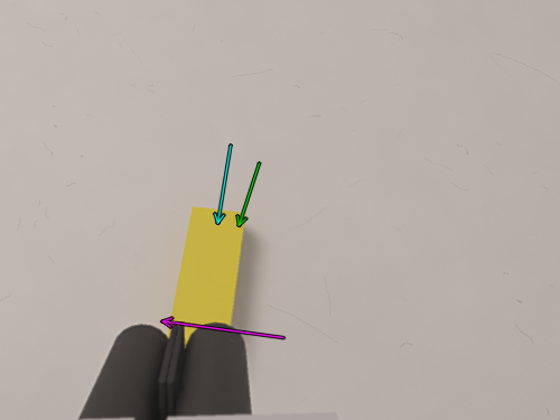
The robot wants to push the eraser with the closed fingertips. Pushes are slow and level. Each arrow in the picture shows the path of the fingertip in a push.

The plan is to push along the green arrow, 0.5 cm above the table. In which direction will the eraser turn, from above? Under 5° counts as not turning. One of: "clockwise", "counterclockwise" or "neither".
neither
